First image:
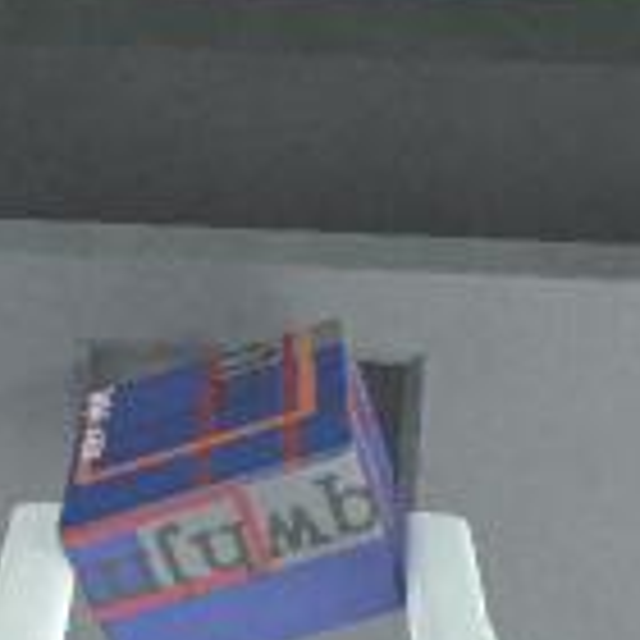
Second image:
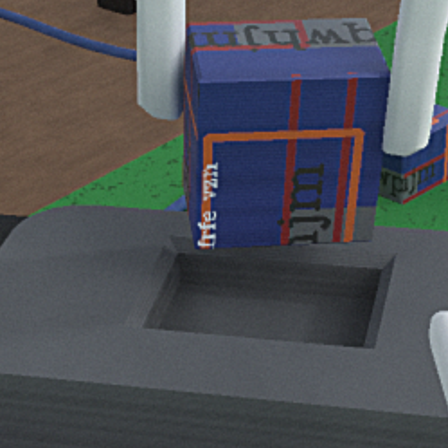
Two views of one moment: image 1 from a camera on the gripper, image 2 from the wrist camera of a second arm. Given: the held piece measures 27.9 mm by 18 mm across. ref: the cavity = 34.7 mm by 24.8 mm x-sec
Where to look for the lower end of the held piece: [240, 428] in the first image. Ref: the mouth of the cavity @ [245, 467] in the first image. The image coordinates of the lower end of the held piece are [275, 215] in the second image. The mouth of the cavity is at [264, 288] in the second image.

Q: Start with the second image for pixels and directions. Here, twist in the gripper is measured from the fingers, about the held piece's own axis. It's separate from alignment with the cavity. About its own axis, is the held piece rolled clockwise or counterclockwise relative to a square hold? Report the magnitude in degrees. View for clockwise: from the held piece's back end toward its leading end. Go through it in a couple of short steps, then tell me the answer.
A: Across its leading end, its midline runs from [192, 218] to [357, 211]
Square in the fingers, that would run from [194, 201] to [357, 228]
So it's rolled about 21° counterclockwise
Final answer: 21° counterclockwise

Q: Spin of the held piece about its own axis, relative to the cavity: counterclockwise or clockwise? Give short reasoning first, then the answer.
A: Across its leading end, its midline runs from [192, 218] to [357, 211]
Matched to the cavity, that would run from [193, 202] to [357, 227]
So it's rolled about 20° counterclockwise
Final answer: counterclockwise

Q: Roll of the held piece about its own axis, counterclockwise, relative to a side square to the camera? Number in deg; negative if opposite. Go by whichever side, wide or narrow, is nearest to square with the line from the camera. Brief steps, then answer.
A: Across its leading end, its midline runs from [192, 218] to [357, 211]
Square to the camera, that would run from [191, 209] to [358, 220]
So it's rolled about 11° counterclockwise
Final answer: 11

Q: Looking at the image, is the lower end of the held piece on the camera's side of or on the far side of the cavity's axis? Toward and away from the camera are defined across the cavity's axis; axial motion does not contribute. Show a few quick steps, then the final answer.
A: The second image: leading end at [275, 215], cavity at [264, 288]
The first image: leading end at [240, 428], cavity at [245, 467]
Let g be the gap along the axis, d the offset away from the second image's camera, and s the offset to the right in the second image
s ≈ 1.9 mm
In the second image it looks 11.6 mm out along the axis: 0.86 g + 0.52 d = 11.6
In the first image it looks -3.8 mm out along the axis: 0.4 g - 0.84 d - 0.37 s = -3.8
Solving: g = 8.7 mm, d = 7.8 mm
Final answer: far side

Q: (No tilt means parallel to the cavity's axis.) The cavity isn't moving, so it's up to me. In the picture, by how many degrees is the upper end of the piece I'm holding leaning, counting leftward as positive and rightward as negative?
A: -4°

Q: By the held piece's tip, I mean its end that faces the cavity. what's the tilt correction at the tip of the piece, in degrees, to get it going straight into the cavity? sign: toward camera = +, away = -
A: +6°
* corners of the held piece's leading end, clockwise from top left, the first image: [92, 397], [336, 320], [384, 459], [151, 529]
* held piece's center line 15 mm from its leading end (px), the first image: [238, 497]
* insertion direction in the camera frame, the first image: [0.06, -0.46, 0.89]
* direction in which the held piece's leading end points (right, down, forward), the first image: [-0.03, -0.53, 0.85]
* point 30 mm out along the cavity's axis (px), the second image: [261, 111]
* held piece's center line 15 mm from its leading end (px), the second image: [280, 132]
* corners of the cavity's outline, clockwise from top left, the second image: [177, 242], [382, 258], [362, 340], [138, 320]
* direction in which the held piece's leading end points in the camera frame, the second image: [-0.03, 0.76, 0.65]
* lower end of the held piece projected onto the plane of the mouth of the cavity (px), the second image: [275, 263]
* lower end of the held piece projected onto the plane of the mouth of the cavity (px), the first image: [248, 399]
